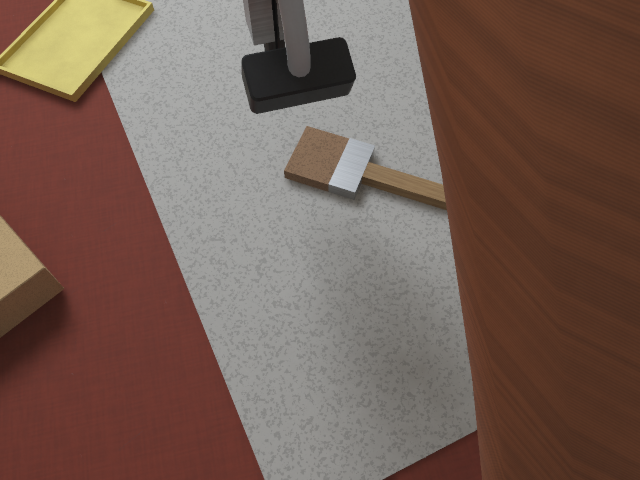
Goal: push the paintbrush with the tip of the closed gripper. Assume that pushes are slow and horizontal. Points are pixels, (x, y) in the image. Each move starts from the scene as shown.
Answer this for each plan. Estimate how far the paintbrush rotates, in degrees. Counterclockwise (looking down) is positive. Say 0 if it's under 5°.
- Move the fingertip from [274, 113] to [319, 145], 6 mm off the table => 0
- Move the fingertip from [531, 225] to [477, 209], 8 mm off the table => 0
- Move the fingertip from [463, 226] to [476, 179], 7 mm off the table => 21
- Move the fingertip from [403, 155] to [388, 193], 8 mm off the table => -24
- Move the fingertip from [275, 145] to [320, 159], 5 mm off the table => 0
